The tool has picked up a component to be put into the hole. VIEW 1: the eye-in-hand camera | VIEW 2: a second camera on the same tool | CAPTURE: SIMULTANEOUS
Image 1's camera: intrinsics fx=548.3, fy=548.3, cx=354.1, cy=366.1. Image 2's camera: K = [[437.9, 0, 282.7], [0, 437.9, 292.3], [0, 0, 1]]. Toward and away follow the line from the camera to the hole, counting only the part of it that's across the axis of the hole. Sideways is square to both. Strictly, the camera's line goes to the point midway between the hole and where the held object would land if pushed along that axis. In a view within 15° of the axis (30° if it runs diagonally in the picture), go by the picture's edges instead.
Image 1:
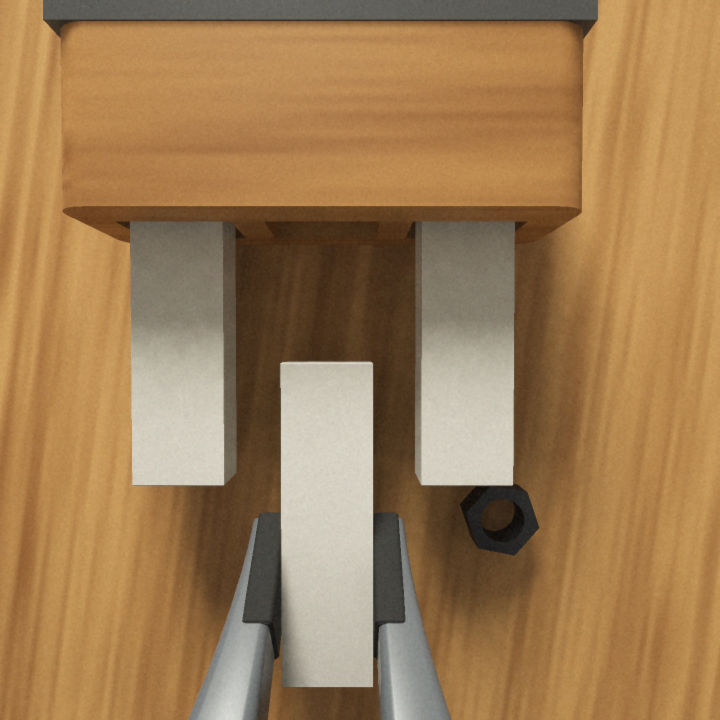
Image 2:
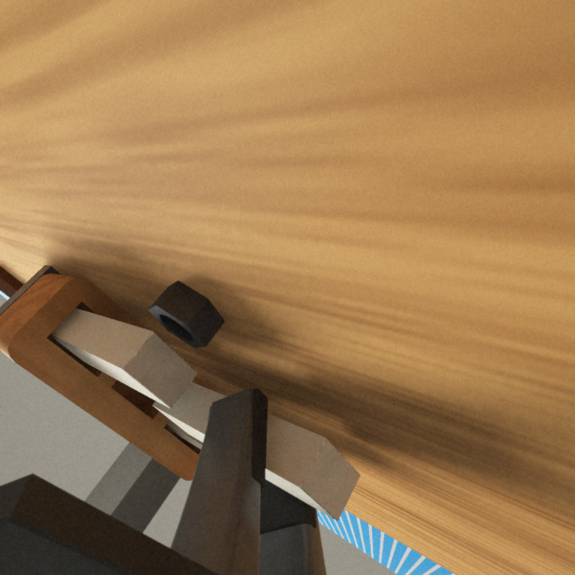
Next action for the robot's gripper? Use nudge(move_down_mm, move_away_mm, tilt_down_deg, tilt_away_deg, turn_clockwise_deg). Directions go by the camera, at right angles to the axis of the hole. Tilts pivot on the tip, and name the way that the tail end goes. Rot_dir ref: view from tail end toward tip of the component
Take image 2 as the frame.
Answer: nudge(-0.1, 1.0, 0, 0, 0)

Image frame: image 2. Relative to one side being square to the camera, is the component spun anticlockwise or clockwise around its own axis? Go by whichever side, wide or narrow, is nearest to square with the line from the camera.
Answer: clockwise
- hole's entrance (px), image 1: [324, 230]
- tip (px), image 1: [328, 362]
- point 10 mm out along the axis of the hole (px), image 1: [324, 274]
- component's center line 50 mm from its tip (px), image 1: [328, 577]
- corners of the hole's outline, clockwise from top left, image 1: [263, 221], [379, 221], [376, 238], [275, 238]
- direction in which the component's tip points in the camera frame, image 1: [0.00, -1.00, -0.03]
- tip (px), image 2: [181, 404]
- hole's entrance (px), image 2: [146, 386]
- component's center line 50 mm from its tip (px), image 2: [273, 450]
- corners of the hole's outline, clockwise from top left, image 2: [140, 352], [178, 385], [152, 419], [111, 387]
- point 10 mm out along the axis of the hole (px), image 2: [158, 392]
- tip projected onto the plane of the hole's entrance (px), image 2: [144, 385]
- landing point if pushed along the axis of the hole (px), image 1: [328, 230]

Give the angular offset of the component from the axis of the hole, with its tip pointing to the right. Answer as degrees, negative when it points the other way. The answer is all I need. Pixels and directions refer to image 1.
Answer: 0

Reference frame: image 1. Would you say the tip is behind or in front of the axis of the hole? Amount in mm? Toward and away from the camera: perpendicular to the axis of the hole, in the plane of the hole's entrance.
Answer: 0 mm

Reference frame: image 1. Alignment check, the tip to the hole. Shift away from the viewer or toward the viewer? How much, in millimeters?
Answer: 0 mm
